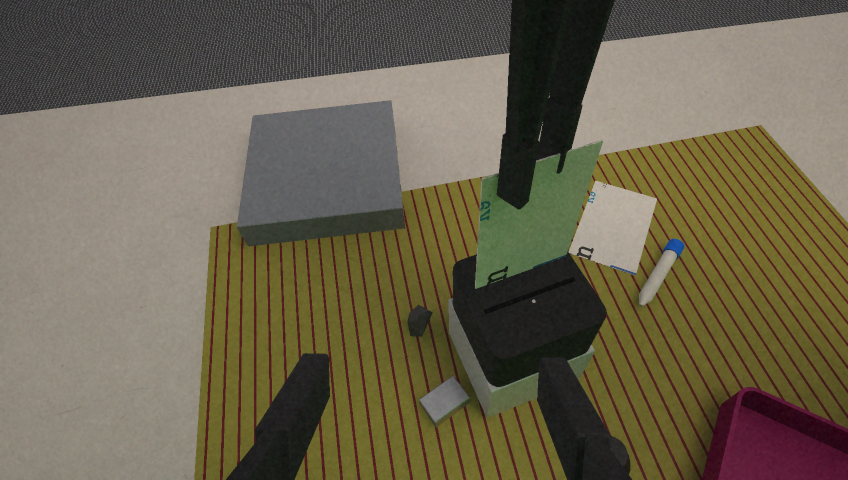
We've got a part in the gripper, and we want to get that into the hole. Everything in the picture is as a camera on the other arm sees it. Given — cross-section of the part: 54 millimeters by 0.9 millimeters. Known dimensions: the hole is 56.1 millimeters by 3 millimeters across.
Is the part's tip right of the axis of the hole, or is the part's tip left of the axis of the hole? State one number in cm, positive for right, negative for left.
-0.7
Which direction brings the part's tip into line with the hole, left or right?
right
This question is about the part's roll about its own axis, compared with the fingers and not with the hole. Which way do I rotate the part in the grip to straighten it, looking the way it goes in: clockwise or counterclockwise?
counterclockwise
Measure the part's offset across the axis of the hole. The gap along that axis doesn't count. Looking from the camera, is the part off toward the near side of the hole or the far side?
Far side
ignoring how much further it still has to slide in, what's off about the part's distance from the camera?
it's too far
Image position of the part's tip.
(521, 272)
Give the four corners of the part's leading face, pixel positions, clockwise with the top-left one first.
(477, 287), (562, 256), (563, 257), (477, 288)
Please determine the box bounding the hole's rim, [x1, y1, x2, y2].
[483, 276, 575, 314]
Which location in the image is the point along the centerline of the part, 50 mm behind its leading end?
(532, 214)
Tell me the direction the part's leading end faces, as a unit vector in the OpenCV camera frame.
[0.05, 0.58, 0.81]
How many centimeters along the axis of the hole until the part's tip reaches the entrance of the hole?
1.6 cm
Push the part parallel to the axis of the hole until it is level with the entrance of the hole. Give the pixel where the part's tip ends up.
(518, 287)
